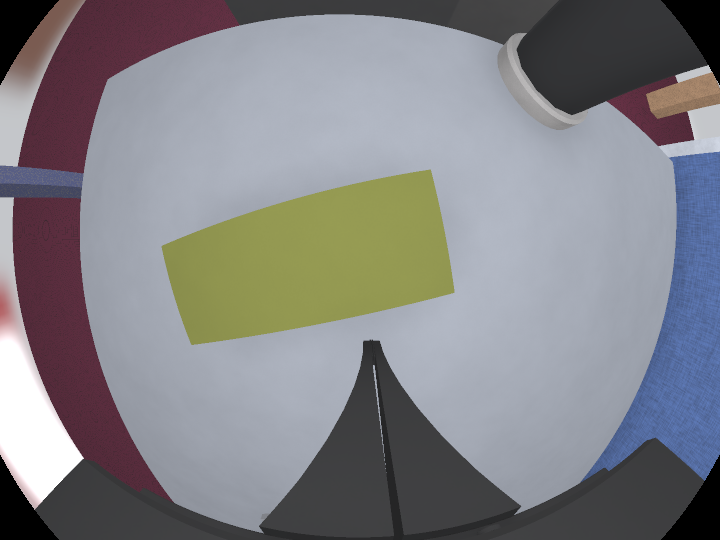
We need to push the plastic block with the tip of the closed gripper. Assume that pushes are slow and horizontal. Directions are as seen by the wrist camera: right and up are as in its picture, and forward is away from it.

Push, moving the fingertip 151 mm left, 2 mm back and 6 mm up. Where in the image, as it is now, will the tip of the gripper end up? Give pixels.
(167, 322)

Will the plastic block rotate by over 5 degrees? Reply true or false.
false

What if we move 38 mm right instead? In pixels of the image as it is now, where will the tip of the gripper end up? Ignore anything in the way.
(430, 342)

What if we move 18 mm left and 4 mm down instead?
(341, 349)
